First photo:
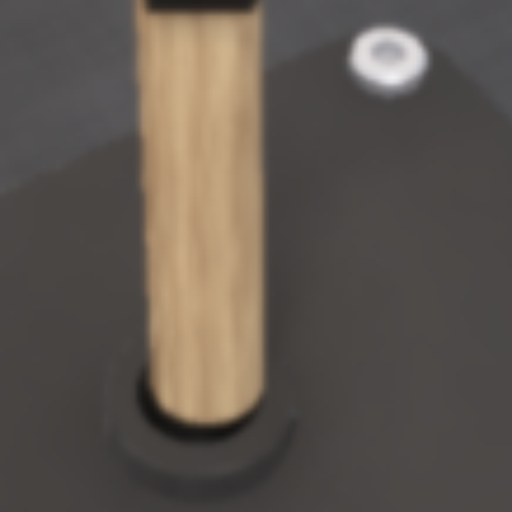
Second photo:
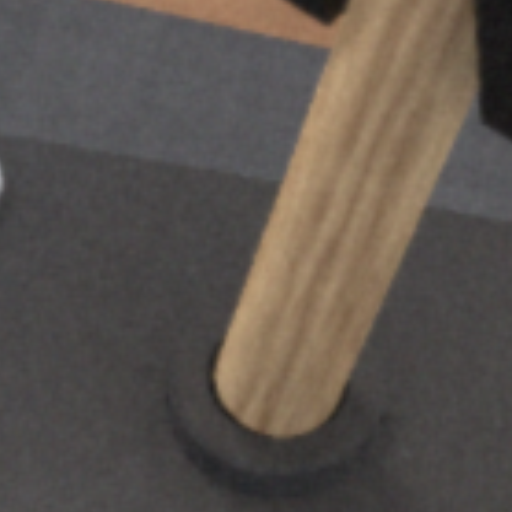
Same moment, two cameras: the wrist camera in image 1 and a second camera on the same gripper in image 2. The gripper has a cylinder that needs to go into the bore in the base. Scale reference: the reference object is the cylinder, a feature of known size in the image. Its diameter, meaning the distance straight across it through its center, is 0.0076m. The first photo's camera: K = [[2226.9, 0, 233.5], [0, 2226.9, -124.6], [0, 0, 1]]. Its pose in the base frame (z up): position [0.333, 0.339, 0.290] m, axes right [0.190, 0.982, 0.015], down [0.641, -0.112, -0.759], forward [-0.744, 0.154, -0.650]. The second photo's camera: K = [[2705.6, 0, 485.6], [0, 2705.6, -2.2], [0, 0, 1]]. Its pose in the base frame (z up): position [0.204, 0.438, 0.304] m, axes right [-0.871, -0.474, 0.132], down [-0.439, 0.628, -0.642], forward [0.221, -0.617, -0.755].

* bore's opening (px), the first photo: (199, 391)
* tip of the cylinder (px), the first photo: (208, 380)
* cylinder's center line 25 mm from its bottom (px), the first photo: (200, 95)
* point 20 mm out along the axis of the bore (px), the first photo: (200, 198)
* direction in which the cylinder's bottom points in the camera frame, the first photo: [0.01, 0.84, 0.54]
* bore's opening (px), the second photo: (279, 375)
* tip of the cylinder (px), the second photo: (278, 379)
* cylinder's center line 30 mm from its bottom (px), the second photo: (387, 109)
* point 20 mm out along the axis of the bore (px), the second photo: (306, 181)
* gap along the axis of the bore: 0.7 mm
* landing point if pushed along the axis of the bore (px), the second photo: (277, 385)
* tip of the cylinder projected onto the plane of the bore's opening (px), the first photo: (208, 386)

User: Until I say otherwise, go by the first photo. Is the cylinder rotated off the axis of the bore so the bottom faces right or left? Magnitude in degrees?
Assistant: right, 2°

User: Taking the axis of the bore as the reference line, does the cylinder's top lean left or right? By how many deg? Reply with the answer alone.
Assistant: left, 2°

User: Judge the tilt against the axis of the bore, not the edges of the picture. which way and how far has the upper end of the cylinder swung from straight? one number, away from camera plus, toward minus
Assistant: +8°

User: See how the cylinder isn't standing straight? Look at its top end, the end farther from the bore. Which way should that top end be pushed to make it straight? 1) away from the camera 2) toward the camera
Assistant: 2

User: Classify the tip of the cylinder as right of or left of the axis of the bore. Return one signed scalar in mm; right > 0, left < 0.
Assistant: 0.6

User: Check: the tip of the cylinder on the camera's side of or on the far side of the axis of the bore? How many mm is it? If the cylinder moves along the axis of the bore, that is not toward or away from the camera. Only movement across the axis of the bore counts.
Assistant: far side, 0.4 mm

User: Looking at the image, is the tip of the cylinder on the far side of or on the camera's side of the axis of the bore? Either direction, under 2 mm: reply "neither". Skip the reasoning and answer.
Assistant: neither

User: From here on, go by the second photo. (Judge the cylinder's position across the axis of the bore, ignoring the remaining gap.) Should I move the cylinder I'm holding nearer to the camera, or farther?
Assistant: I should move it farther.
